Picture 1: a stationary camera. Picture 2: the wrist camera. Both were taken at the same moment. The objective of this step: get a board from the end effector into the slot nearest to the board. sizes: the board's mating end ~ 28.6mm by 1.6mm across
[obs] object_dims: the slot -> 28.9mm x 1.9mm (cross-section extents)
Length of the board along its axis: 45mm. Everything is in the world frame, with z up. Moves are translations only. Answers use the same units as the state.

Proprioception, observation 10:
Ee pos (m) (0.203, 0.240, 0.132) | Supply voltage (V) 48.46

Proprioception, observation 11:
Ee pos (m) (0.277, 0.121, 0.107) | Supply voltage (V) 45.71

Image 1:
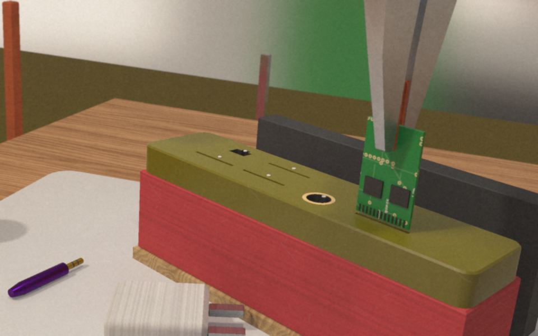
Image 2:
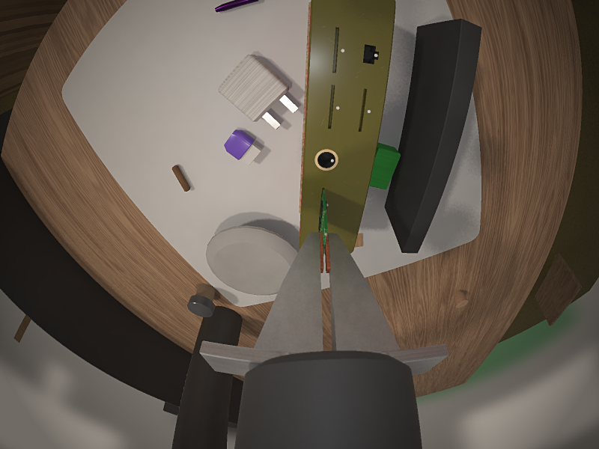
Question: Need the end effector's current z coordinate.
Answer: 0.107
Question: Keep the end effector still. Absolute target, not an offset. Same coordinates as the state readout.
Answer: (0.277, 0.121, 0.107)
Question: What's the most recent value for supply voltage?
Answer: 45.71 V
